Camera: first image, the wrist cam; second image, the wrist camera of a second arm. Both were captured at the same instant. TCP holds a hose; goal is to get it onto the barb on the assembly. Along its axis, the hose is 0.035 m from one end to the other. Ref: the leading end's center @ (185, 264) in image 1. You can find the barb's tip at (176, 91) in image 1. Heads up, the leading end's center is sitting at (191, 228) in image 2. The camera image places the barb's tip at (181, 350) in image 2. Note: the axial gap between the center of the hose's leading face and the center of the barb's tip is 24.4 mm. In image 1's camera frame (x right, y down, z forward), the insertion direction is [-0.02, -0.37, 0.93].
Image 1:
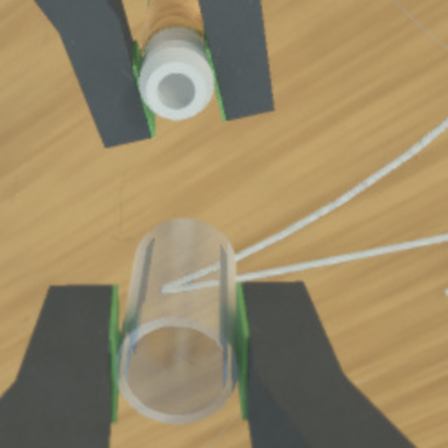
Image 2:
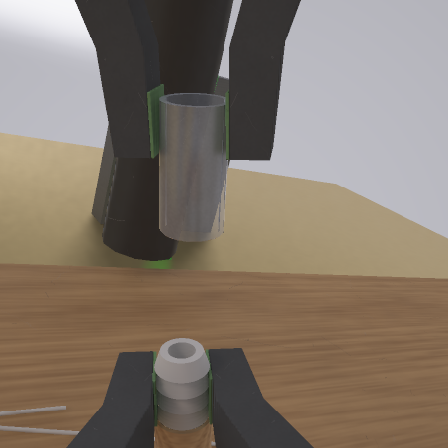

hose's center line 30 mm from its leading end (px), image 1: (177, 352)
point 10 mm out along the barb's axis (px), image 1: (175, 107)
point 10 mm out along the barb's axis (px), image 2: (181, 318)
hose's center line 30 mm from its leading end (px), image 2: (194, 120)
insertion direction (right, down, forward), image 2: [0.00, 0.88, 0.47]
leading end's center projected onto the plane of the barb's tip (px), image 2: (192, 304)
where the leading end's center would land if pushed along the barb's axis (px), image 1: (185, 209)
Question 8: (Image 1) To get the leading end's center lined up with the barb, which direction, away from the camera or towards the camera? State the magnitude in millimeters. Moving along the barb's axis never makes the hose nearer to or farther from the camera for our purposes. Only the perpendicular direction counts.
towards, 24 mm
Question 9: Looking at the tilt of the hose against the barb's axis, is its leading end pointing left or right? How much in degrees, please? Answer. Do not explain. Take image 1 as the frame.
right, 2 degrees
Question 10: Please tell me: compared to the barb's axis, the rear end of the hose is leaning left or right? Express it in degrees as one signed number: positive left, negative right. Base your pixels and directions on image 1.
2
